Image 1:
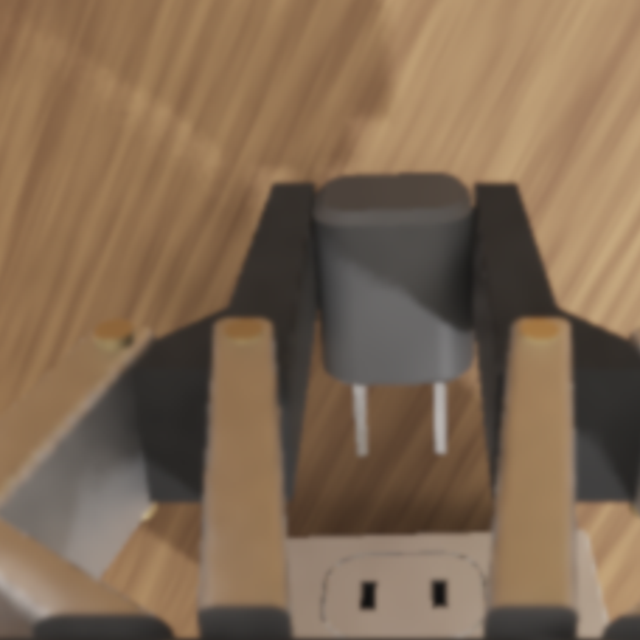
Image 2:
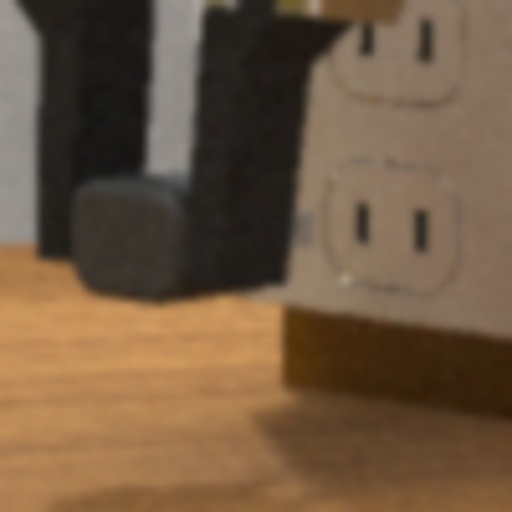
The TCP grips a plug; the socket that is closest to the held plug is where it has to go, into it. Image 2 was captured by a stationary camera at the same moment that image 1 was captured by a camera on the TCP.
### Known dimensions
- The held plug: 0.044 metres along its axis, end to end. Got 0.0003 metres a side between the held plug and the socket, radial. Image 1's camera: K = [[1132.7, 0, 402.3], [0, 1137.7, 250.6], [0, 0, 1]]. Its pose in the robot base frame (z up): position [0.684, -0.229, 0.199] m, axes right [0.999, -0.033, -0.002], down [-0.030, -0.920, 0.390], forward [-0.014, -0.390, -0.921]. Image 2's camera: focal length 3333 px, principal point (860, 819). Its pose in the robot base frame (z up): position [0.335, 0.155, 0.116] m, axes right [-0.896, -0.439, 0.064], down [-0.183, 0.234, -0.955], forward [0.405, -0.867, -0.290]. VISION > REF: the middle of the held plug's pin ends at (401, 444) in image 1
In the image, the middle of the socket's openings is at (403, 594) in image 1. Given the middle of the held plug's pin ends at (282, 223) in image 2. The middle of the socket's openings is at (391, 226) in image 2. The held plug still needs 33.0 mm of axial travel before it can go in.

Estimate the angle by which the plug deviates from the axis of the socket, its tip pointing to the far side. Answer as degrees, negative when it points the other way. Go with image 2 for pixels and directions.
0
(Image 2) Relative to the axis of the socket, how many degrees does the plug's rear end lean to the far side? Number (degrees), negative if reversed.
0
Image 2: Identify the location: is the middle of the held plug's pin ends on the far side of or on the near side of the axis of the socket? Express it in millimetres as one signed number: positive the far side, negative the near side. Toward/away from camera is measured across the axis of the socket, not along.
0.0
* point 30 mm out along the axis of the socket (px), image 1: (398, 450)
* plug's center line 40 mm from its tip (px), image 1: (392, 217)
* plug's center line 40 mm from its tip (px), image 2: (139, 241)
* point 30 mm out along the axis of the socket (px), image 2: (295, 240)
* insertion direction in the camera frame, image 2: [0.44, -0.23, 0.87]
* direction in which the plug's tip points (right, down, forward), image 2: [0.44, -0.23, 0.87]
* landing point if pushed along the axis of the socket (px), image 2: (388, 209)
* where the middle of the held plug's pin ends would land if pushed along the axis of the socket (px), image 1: (408, 606)
